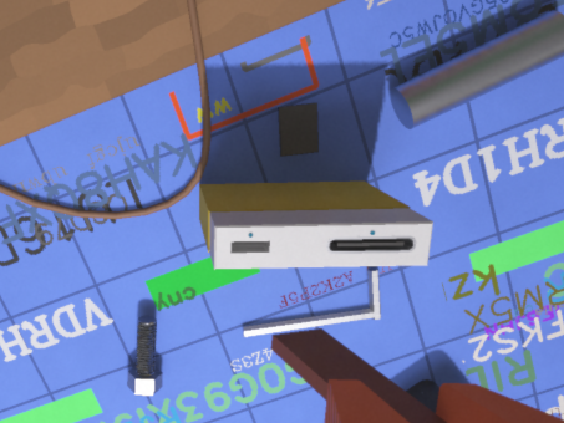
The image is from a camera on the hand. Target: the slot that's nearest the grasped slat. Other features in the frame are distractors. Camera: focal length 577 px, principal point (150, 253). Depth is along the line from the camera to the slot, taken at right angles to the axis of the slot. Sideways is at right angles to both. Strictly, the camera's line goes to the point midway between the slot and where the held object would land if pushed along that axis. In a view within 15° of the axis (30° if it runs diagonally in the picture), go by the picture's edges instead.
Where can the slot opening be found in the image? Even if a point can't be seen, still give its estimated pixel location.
(250, 247)
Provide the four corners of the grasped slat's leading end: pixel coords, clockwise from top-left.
(271, 334), (321, 328), (319, 341), (270, 348)
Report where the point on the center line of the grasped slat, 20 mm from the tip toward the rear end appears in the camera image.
(338, 373)
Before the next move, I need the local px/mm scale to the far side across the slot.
2.2
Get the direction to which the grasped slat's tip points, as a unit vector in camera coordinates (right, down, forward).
[-0.30, -0.31, 0.90]
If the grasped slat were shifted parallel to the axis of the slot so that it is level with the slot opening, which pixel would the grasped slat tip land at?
(250, 247)
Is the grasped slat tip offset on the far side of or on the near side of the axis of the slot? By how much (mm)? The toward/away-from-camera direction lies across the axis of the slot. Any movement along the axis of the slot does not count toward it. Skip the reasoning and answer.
Far side, 0.2 mm
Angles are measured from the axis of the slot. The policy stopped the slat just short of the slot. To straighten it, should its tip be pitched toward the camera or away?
Its tip should be pitched away from the camera.
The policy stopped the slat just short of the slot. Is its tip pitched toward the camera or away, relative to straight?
Its tip is pitched toward the camera.
